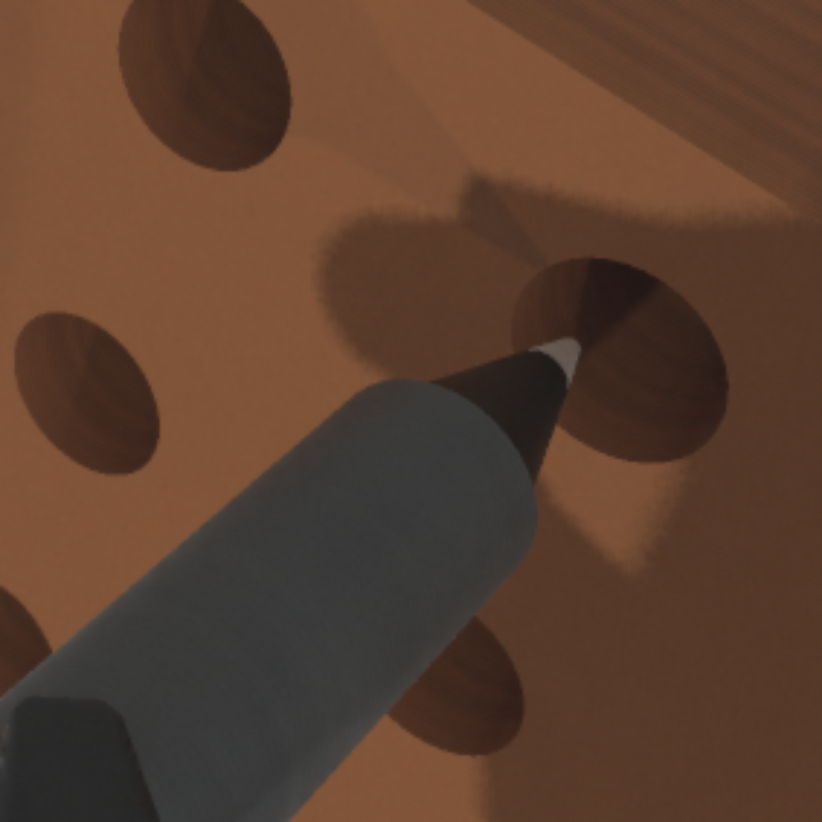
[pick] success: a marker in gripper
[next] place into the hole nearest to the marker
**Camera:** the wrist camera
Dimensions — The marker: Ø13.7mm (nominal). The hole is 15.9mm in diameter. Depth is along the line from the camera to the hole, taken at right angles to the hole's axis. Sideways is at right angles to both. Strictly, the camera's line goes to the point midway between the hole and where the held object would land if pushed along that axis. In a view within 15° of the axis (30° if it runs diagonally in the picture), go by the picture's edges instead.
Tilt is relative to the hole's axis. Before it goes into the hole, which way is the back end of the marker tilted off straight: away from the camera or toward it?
The back end is tilted 5° toward the camera.

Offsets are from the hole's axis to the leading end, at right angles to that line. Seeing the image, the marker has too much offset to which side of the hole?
The left

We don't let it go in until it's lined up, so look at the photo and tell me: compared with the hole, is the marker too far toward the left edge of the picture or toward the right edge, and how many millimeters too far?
Toward the left edge, 3 mm

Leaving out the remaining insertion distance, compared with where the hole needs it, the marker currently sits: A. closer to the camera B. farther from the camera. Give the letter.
A
